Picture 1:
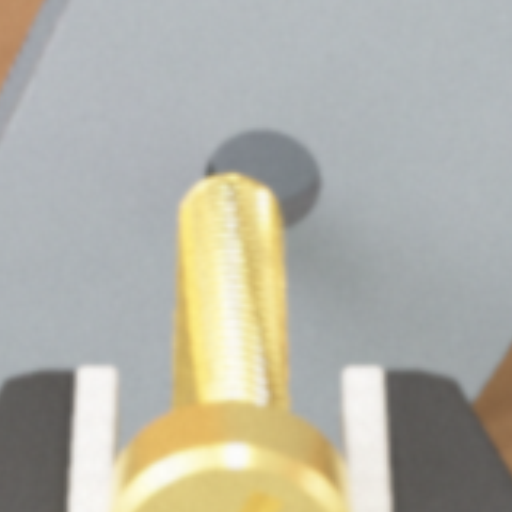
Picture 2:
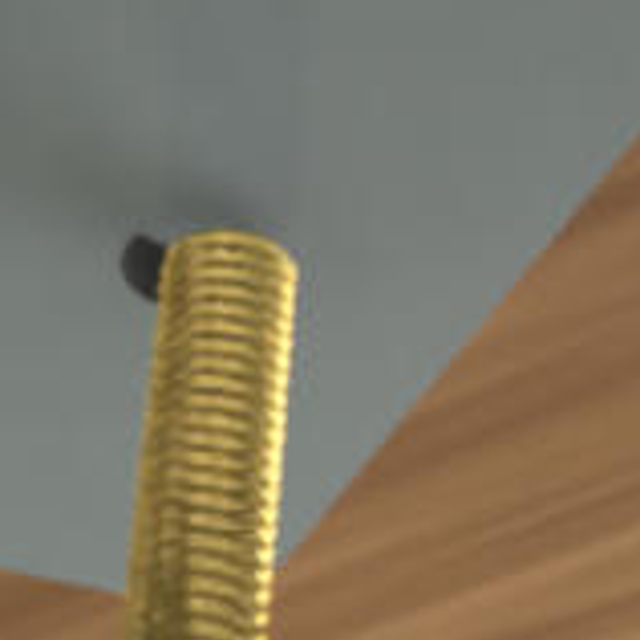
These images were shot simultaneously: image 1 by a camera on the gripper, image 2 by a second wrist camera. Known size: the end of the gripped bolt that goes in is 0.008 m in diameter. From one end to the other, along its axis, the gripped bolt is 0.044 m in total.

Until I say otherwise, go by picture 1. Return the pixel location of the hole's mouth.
(262, 181)
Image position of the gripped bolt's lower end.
(230, 218)
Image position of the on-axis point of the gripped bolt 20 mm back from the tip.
(230, 352)
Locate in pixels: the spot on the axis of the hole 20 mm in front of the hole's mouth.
(248, 320)
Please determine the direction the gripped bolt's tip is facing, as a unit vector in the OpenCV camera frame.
[0.00, -0.44, 0.90]
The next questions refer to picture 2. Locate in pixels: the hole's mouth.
(193, 267)
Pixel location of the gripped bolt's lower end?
(229, 264)
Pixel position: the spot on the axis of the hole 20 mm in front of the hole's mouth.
(183, 545)
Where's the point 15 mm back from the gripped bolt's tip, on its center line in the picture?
(208, 477)
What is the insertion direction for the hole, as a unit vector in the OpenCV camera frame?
[-0.05, -0.80, 0.59]
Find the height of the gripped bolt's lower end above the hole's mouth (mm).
1.7
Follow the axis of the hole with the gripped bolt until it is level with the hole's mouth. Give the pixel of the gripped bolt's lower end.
(229, 241)
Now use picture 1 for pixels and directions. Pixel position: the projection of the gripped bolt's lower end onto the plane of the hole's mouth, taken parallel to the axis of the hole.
(231, 207)
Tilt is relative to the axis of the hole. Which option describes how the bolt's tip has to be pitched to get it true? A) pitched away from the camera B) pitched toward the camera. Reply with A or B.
B
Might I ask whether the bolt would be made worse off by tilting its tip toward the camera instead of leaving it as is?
No
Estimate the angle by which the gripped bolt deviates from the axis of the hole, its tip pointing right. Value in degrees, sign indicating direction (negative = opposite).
-3.4
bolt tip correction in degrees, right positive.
3.4
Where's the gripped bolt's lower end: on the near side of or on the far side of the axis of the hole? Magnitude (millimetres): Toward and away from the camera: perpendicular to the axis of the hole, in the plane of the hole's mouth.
2.6 mm to the far side
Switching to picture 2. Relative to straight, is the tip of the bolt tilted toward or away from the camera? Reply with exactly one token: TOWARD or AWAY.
TOWARD
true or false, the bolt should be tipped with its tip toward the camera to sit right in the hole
false
